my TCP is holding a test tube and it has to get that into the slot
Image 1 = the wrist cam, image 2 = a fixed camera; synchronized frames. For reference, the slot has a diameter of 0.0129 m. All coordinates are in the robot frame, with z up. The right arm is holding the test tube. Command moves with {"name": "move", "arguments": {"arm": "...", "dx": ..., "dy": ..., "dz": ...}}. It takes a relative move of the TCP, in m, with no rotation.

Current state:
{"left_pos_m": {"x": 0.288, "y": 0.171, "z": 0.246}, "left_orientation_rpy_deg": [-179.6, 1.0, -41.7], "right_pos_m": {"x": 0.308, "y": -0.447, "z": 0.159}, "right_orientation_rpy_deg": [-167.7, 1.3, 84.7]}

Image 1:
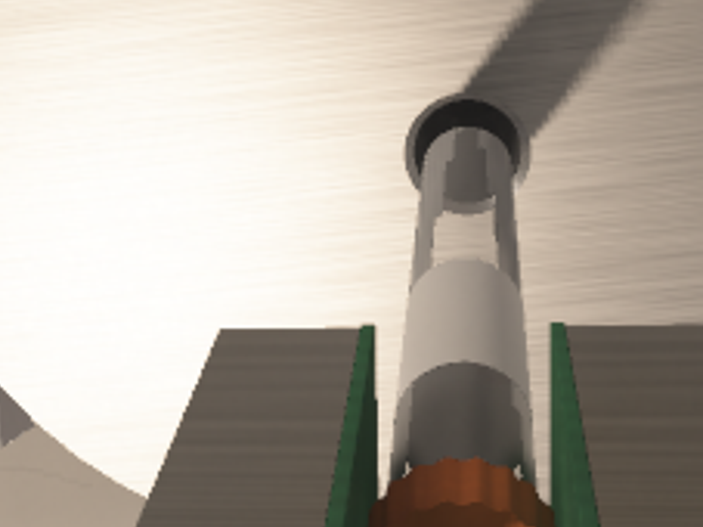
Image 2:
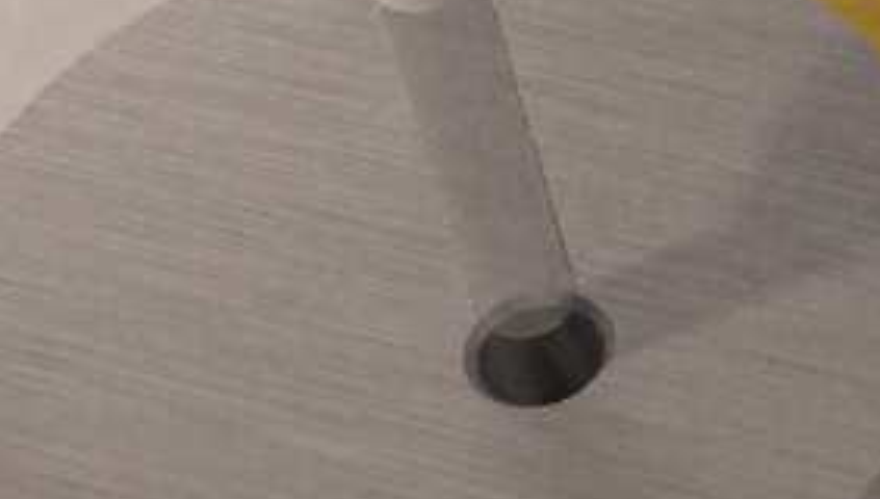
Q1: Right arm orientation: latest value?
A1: [-167.7, 1.3, 84.7]
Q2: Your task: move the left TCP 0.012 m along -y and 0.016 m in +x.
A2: {"name": "move", "arguments": {"arm": "left", "dx": 0.016, "dy": -0.012, "dz": 0.000}}
